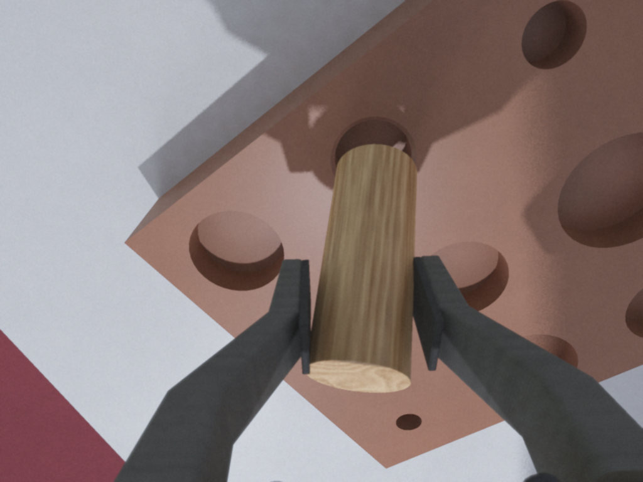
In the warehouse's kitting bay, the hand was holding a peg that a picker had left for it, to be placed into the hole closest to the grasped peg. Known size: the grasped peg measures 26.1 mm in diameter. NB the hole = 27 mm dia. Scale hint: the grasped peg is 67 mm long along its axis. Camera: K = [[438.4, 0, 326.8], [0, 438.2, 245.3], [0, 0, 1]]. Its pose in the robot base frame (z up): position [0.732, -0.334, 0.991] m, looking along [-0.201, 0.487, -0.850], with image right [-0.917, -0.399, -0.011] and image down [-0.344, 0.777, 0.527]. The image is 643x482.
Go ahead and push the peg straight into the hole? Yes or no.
No. Tilt the peg's rear end 13° to the right and 24° nearer to the camera, pivoting on its leading end. Then slide it straight in.
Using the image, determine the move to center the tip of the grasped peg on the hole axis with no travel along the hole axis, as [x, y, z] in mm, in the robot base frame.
[0.1, -0.1, 0.0]
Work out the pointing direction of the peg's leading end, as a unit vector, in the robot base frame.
[0.06, -0.45, -0.89]
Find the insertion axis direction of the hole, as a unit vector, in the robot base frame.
[0.00, 0.00, -1.00]
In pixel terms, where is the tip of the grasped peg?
[376, 173]
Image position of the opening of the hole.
[373, 159]
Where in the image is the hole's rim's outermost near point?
[365, 122]
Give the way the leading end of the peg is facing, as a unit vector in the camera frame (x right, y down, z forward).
[0.13, -0.84, 0.52]
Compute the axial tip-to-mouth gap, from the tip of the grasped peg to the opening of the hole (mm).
12.0
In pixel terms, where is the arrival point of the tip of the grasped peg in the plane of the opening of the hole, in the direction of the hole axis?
[373, 160]
